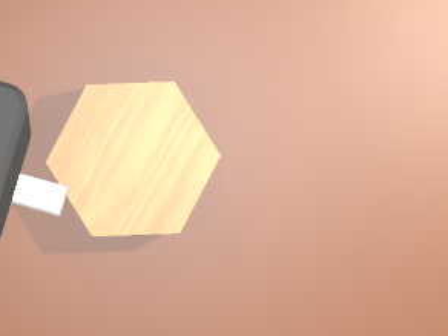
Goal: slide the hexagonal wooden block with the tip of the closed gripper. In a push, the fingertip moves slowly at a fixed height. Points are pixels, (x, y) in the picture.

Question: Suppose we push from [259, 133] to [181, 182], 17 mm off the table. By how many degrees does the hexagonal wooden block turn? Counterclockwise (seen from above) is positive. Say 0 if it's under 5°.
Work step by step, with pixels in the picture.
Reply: In the picture, it goes mostly left.
The center of mass is at [134, 157].
The push's line passes below the center of mass.
Pushing left, below the center of mass, turns it clockwise.
Answer: -25
